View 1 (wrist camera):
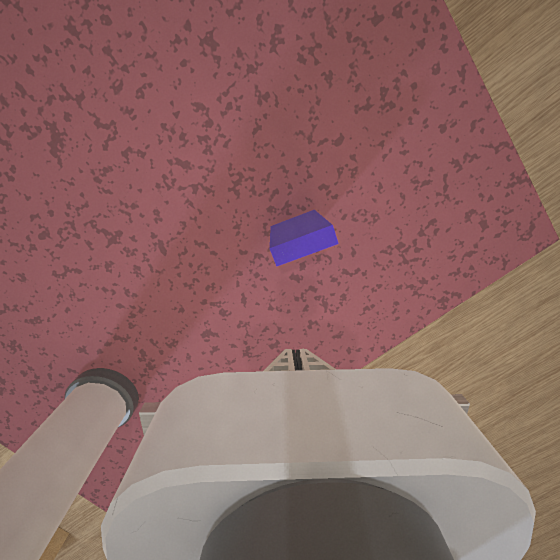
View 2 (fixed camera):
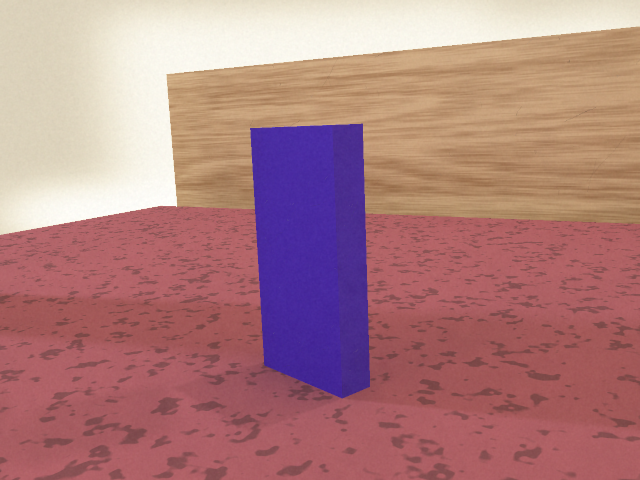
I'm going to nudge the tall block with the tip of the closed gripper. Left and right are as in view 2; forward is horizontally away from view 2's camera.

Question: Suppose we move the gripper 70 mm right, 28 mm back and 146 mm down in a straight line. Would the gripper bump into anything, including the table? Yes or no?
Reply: Yes
